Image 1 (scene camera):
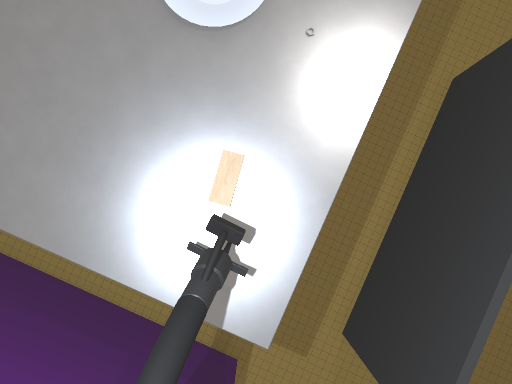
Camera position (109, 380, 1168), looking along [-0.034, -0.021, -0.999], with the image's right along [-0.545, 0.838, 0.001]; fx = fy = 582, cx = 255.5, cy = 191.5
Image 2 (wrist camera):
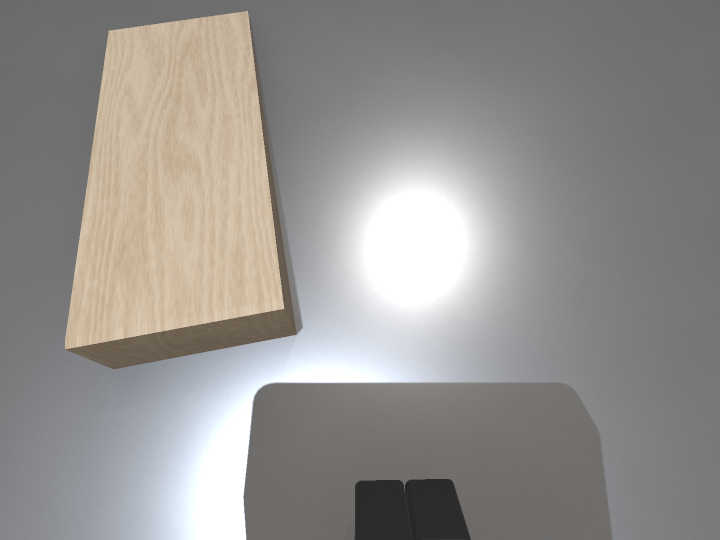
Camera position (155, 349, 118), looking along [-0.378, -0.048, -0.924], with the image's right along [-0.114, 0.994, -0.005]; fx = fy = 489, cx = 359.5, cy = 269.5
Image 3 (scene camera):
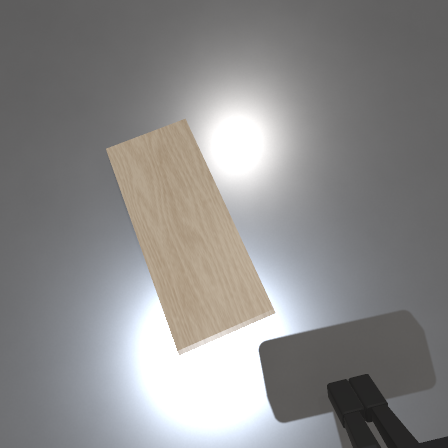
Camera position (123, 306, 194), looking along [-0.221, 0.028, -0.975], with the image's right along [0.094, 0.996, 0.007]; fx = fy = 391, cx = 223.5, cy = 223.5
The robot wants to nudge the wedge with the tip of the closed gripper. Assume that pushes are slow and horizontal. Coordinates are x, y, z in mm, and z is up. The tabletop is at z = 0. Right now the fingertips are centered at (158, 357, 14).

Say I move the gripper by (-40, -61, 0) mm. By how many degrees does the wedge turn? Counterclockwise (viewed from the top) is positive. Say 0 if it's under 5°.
-13

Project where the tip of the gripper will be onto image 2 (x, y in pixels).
(154, 273)

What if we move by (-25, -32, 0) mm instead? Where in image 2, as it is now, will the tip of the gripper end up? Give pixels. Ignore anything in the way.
(265, 351)

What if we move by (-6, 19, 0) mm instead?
(503, 477)

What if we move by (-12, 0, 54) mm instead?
(456, 396)

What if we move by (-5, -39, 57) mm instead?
(33, 421)

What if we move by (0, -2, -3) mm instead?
(390, 496)
